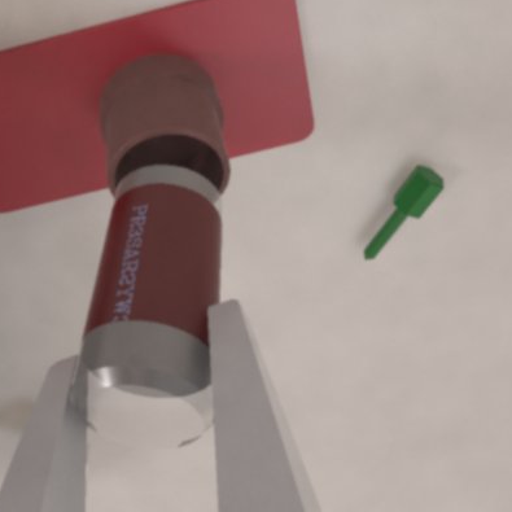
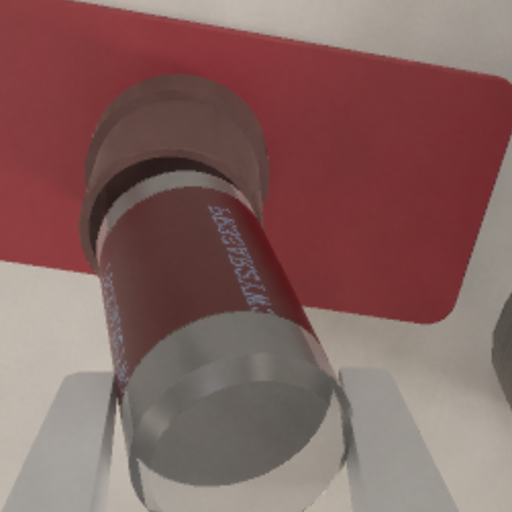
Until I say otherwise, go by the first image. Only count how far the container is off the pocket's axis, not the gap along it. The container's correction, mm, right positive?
0.7 mm
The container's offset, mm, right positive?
-0.7 mm
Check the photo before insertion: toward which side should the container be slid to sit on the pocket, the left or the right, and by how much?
The right, 0.7 mm
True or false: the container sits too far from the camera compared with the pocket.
True
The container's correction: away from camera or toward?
Toward the camera.
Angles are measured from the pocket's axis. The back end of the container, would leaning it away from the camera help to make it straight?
No
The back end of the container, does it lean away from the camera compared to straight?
Yes
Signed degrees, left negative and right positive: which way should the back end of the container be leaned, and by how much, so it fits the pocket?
+11°
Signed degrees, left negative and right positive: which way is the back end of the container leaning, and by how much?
-11°
